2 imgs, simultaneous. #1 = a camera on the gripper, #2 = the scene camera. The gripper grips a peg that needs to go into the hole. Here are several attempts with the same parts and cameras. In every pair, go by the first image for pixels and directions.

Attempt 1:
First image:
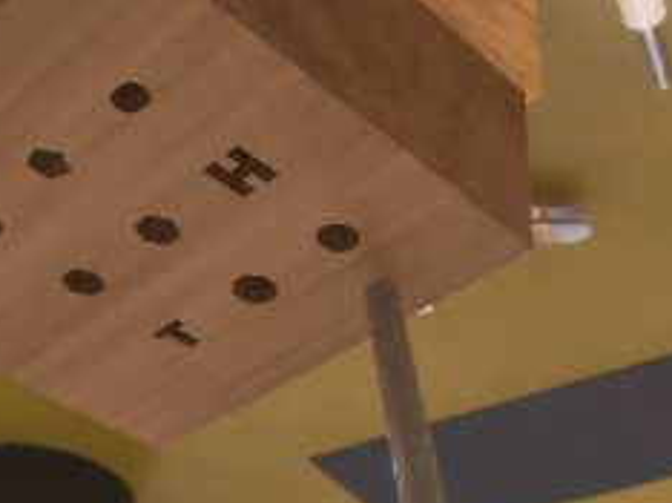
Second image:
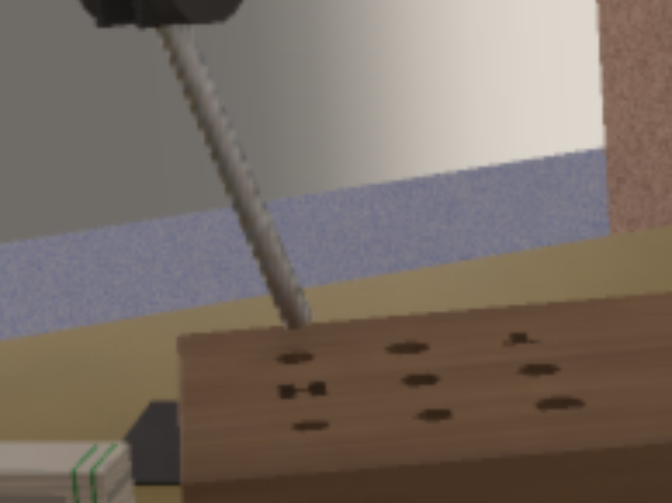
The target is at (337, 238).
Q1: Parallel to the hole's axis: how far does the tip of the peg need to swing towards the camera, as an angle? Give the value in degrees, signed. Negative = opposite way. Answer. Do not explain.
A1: 16

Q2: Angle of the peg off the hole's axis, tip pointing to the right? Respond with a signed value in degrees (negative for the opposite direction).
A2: -9
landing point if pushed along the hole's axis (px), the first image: (382, 277)
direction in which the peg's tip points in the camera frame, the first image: [-0.18, -0.50, 0.85]

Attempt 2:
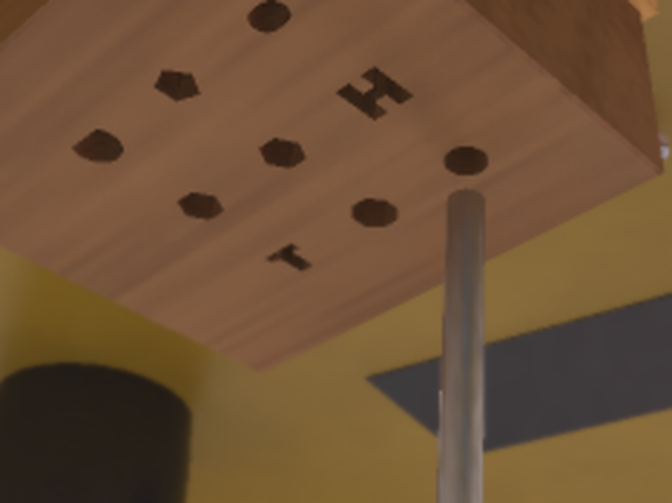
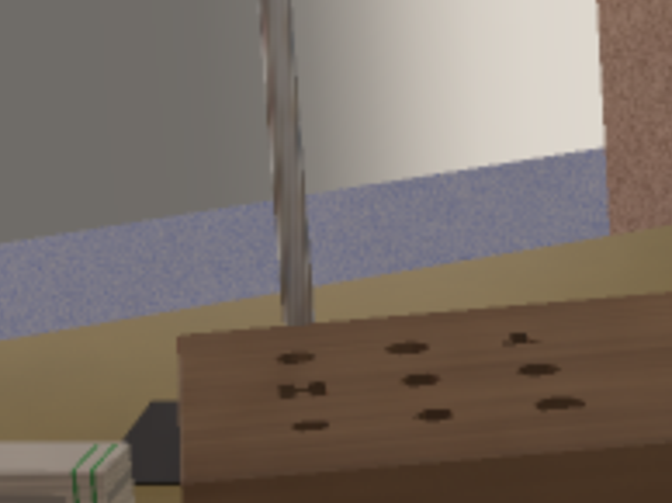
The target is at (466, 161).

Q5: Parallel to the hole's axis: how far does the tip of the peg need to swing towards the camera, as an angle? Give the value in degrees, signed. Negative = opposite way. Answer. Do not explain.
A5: 0

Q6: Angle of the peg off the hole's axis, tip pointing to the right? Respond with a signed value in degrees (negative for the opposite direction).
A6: 1
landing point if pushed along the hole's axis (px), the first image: (466, 169)
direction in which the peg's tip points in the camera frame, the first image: [0.02, -0.76, 0.65]
